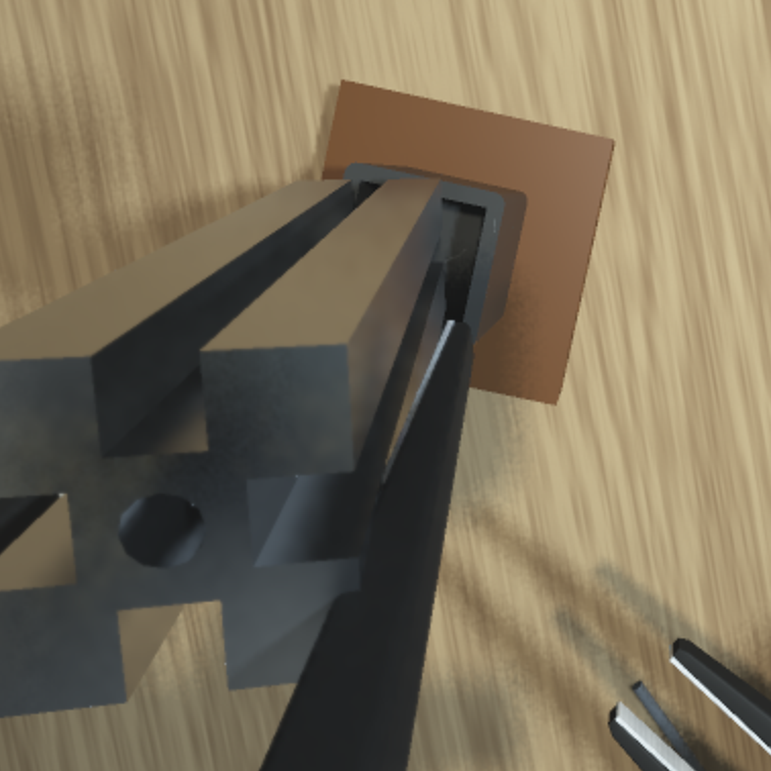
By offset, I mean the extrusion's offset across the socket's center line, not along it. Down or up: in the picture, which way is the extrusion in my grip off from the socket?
up

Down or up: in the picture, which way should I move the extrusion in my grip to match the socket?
down

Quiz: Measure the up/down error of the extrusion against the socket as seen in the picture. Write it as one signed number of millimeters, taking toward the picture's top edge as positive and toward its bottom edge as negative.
+4.4 mm

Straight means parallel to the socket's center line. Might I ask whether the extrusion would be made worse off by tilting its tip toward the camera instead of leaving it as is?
No

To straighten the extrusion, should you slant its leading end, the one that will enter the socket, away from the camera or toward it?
toward

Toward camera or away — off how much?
3.6 mm away from the camera.

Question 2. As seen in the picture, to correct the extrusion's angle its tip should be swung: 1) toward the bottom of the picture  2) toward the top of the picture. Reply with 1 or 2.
1

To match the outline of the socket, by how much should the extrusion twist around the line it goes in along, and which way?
Clockwise, 13°.

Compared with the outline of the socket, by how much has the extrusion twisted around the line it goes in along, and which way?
Anticlockwise, 13°.
